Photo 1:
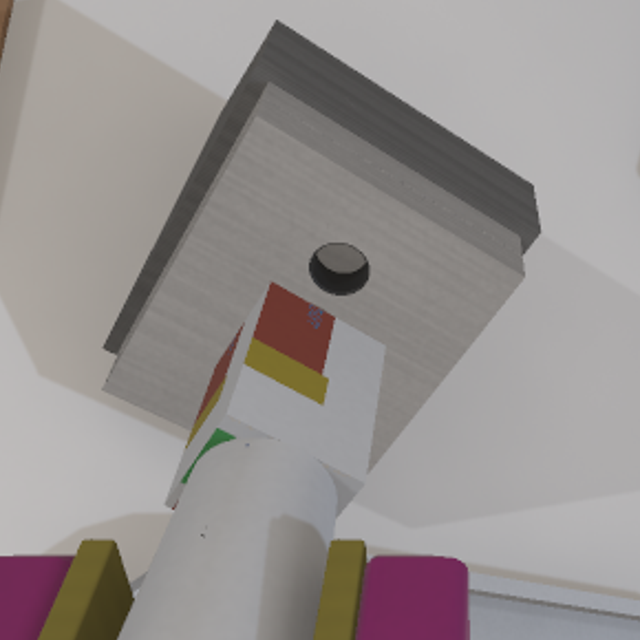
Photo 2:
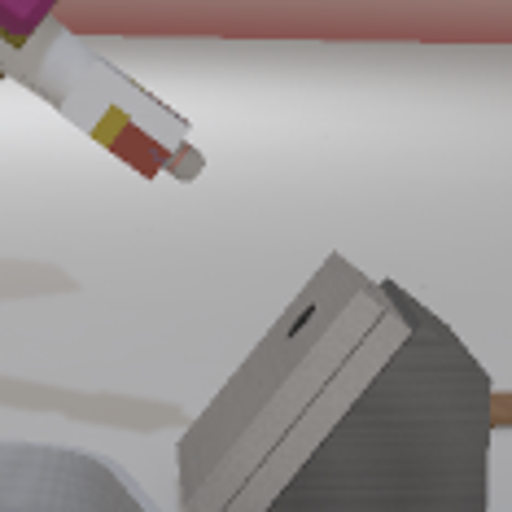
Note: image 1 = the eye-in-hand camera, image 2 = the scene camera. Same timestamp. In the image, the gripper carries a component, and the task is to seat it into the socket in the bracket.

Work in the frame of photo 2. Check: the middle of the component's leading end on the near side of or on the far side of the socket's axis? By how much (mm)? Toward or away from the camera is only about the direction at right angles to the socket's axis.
5.0 mm to the far side

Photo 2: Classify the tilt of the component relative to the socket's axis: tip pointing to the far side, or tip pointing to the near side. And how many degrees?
2 deg to the near side

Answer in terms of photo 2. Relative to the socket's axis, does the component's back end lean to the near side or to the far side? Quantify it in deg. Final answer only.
2 deg to the far side

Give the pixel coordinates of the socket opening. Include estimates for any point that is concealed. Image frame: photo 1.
(339, 269)

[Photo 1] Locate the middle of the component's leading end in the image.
(309, 322)

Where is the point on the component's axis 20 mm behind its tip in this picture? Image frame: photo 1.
(274, 455)

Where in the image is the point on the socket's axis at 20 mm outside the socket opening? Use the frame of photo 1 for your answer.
(325, 360)

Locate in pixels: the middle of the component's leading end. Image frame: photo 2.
(198, 172)

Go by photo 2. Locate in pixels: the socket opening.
(301, 321)

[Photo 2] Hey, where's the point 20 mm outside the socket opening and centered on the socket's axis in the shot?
(208, 249)

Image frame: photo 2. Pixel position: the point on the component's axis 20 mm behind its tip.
(101, 100)

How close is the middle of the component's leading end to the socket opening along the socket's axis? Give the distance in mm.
28.6 mm

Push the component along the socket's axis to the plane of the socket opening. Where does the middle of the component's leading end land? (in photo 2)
(329, 275)

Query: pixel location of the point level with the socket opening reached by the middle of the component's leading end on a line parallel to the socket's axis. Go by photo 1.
(332, 191)
